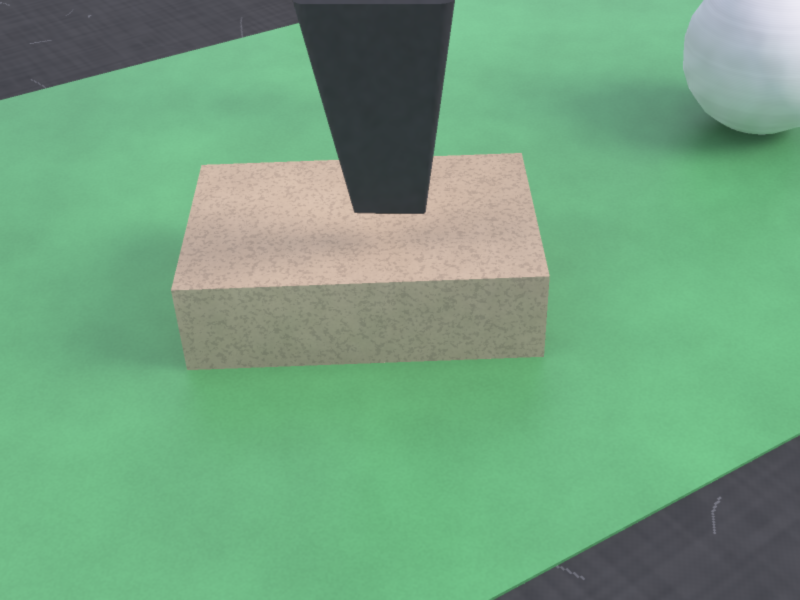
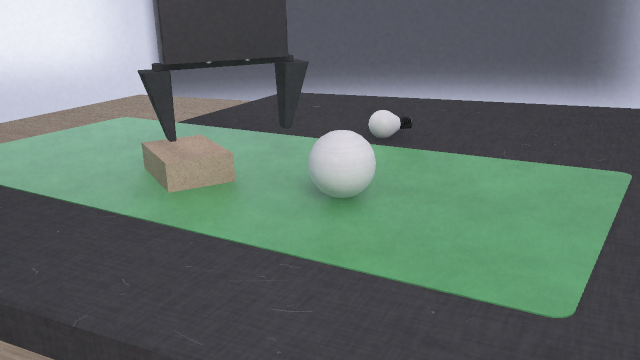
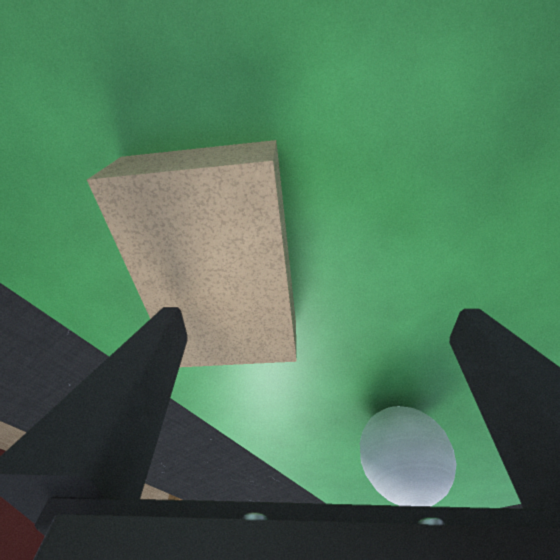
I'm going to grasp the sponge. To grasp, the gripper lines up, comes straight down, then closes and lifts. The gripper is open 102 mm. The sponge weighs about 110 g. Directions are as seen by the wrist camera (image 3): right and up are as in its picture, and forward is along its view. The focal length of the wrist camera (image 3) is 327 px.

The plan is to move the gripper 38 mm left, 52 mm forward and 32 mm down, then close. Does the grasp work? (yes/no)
no

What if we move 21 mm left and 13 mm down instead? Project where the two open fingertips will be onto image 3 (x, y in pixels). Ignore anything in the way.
[128, 356] and [397, 359]

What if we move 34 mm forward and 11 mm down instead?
[204, 335] and [416, 337]

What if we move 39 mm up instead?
[184, 222] and [454, 220]

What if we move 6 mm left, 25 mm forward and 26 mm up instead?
[187, 260] and [411, 260]

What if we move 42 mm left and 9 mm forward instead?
[88, 320] and [337, 321]
